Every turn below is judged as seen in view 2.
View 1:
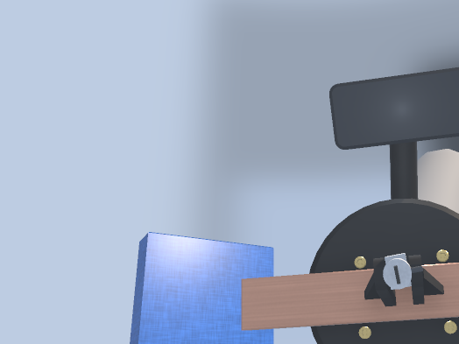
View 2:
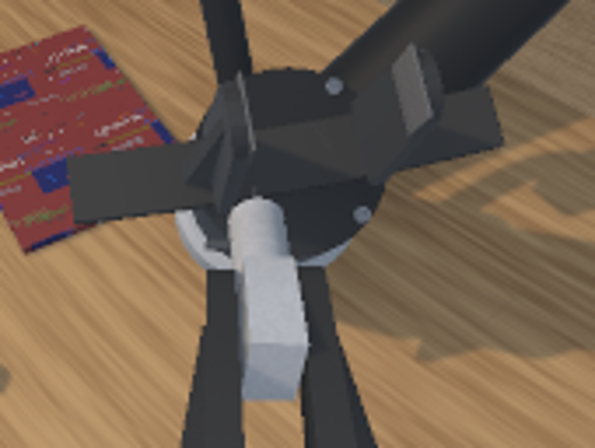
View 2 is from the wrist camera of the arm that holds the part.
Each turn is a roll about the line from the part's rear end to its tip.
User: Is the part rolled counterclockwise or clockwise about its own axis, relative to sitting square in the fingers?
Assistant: clockwise

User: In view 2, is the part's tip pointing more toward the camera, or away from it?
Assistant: away

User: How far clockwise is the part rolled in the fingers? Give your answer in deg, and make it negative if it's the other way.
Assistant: 6
